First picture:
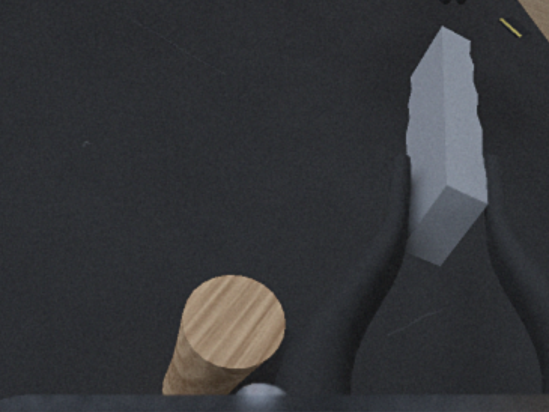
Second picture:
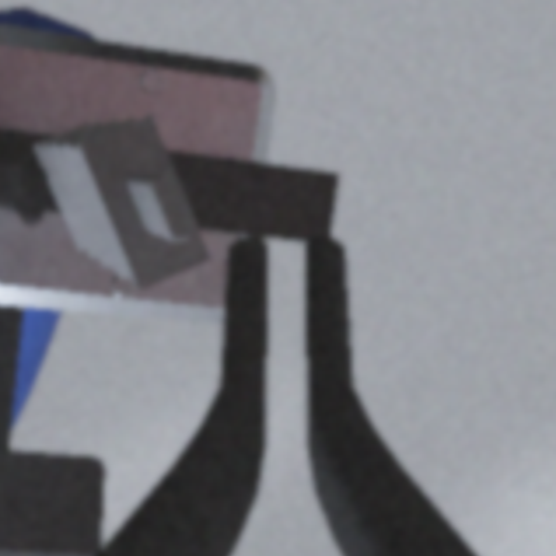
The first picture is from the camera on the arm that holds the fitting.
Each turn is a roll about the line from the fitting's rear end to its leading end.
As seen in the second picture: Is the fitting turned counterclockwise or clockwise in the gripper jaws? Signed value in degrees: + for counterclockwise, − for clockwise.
30.2
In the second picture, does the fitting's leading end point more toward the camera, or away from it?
Toward
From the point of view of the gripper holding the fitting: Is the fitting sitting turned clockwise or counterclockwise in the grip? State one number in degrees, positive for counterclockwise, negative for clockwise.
-30.2
